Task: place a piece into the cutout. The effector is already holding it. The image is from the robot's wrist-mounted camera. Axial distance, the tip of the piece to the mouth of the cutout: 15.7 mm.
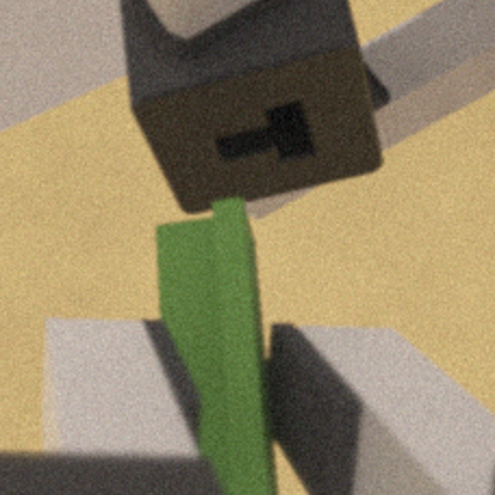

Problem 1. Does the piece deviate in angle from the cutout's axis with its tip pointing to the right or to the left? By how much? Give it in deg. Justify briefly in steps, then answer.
Tip at (203, 223)
20 mm back along its center line: (216, 411)
If it were straight, that would be at (227, 405)
The difference has a component of 12.8 px to the left
At about 10.88 px/mm, that's 12.8 / 10.88 = 1.2 mm
Its back end leans asin(1.2 / 20) = 3° that way, so its tip points to the right
=> right, 3 degrees

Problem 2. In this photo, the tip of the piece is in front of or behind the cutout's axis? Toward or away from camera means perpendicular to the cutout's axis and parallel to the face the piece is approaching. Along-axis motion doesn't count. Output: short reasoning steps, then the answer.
Tip at (203, 223), cutout at (262, 140)
Gap along the axis ≈ 15.7 mm
Pushed straight in, it lands at (186, 103)
Its miss has a component of 49.5 px toward the viewer
Scale that way ≈ 5.44 px/mm
Offset = 49.5 / 5.44 = 9.1 mm
=> in front

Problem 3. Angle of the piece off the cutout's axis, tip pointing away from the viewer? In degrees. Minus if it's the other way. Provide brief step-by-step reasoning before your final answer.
Tip at (203, 223)
20 mm back along its center line: (216, 411)
If it were straight, that would be at (227, 405)
The difference has a component of 5.7 px away from the viewer
At about 4.26 px/mm, that's 5.7 / 4.26 = 1.3 mm
Its back end leans asin(1.3 / 20) = 4° that way, so its tip points toward the viewer
=> -4

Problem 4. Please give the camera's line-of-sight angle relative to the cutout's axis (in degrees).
54 degrees

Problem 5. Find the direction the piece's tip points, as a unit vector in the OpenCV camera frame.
[0.01, -0.90, 0.44]

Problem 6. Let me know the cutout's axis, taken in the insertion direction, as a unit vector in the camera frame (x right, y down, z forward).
[-0.03, -0.86, 0.51]

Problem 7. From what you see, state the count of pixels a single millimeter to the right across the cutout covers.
9.0

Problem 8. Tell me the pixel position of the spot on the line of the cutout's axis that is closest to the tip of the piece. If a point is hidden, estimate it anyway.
(282, 256)

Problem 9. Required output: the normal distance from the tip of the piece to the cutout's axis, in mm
11.8 mm
